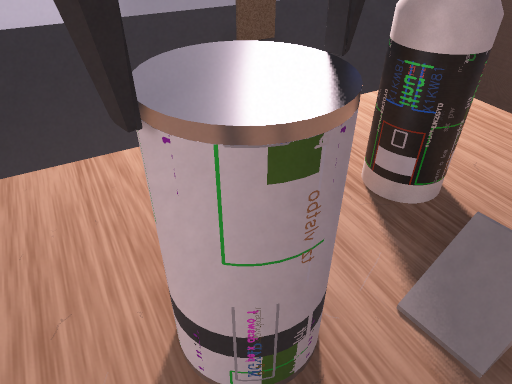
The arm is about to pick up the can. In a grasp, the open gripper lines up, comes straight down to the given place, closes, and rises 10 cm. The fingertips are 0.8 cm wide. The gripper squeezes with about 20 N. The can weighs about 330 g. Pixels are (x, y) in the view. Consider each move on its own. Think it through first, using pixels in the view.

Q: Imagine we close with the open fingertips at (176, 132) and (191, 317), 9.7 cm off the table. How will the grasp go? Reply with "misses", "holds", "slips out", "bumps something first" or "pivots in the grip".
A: Way in: a finger hits the can at (154, 59).
Answer: bumps something first

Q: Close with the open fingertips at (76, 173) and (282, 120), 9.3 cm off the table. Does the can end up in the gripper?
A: Way in: a finger hits the can at (284, 44).
Answer: No.

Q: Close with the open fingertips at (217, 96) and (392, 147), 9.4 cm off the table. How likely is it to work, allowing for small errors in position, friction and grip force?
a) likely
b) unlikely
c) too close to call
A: Way in: clear.
The fingers overlap it by 2.8 cm from their tips.
They meet a corner or a slope.
That's too steep for friction to hold.
Answer: b

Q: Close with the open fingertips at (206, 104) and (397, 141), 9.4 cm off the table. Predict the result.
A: Way in: clear.
The fingers overlap it by 2.8 cm from their tips.
They only catch its edge, so the first finger pushes it aside.
Answer: A finger catches its edge, and pushes it aside.

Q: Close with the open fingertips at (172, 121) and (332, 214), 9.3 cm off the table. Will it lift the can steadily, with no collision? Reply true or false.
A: Way in: clear.
The fingers overlap it by 2.9 cm from their tips.
Width at the pads: 6.5 cm
Once gripped, the pads press on it head-on.
Weight: about 330 g
Center of mass: (247, 229), 0.3 cm horizontally from the middle of where it's gripped
The pads can hold that.
Answer: true
